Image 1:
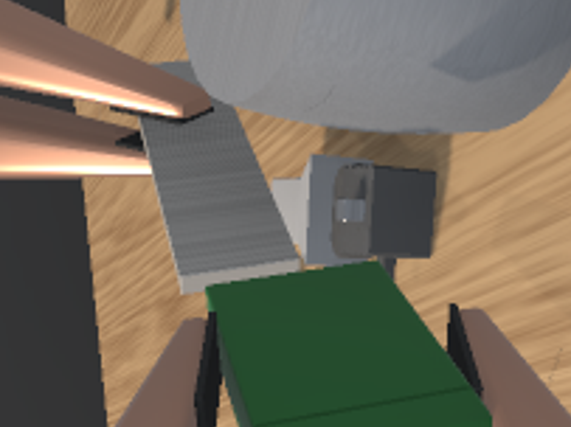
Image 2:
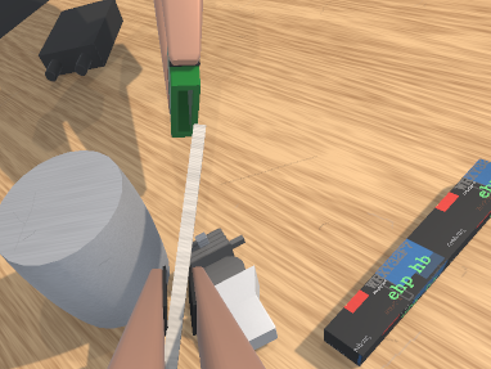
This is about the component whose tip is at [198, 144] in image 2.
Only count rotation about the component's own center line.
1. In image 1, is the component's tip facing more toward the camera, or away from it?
toward
